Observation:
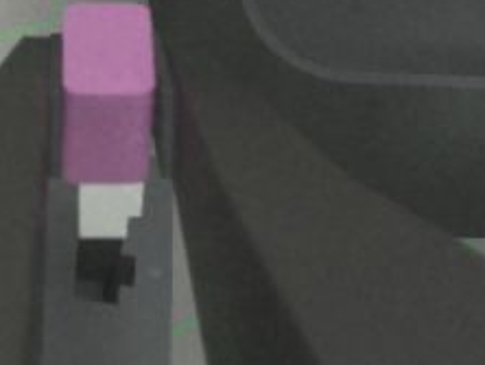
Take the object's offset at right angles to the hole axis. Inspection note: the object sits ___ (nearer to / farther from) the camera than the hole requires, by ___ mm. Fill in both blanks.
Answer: Farther from, 3 mm
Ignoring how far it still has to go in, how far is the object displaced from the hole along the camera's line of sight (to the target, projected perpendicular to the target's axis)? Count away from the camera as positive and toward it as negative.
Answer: +3 mm
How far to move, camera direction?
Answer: 3 mm toward the camera.
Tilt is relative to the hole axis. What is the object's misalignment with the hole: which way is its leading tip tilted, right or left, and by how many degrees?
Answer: Right, 10 degrees
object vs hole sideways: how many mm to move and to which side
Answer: 3 mm, right
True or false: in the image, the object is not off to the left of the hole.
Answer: False
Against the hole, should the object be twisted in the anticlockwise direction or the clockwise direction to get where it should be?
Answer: clockwise
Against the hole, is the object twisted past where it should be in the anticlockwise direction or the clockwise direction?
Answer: anticlockwise
